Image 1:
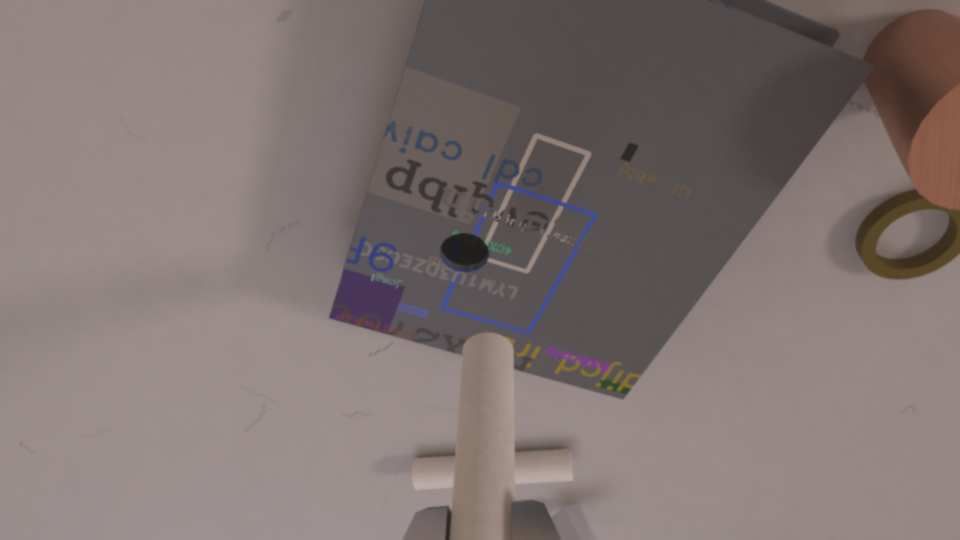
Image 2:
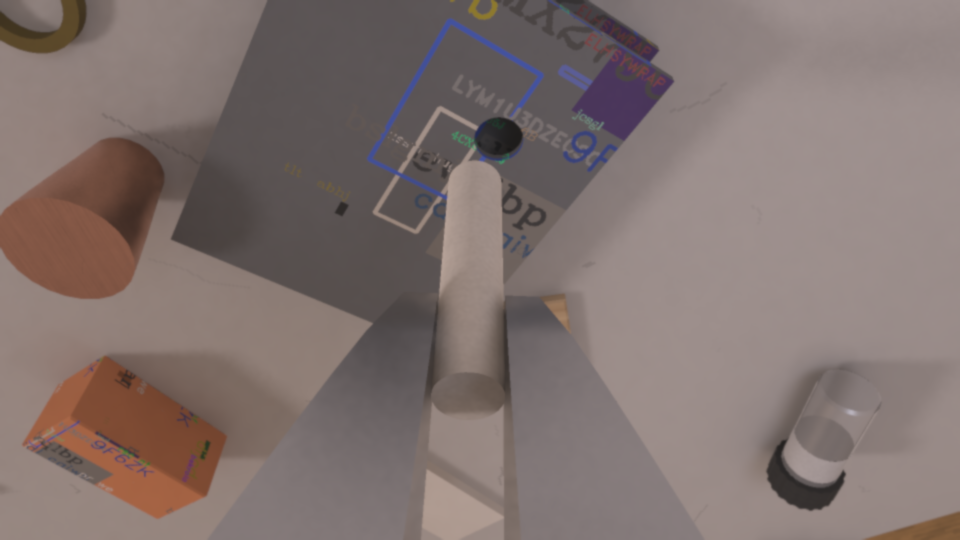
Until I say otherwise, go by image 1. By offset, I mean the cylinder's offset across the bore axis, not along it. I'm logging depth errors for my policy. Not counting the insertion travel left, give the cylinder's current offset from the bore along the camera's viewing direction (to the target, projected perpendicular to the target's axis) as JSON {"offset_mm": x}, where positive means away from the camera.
{"offset_mm": 3.7}

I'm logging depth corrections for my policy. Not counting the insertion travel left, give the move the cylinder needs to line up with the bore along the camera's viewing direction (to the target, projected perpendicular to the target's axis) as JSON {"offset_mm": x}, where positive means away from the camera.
{"offset_mm": -3.7}

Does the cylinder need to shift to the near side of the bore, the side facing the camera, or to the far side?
near

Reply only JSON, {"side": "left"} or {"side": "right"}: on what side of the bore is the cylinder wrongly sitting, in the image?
{"side": "right"}

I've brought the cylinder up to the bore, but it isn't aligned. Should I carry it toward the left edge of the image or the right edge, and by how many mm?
The left edge, 6.0 mm

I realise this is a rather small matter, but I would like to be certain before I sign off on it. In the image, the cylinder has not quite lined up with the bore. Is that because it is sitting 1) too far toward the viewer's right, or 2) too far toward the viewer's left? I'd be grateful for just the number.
1
